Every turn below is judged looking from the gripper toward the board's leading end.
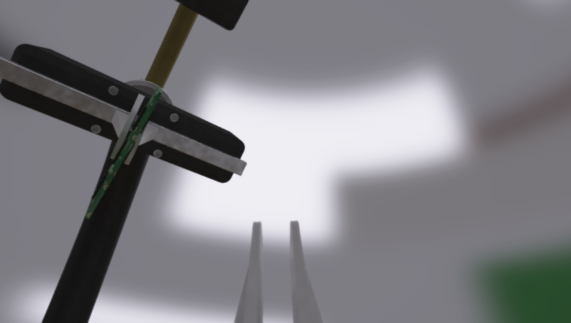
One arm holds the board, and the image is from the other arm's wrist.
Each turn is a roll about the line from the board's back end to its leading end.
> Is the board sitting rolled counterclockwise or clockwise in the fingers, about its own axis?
counterclockwise
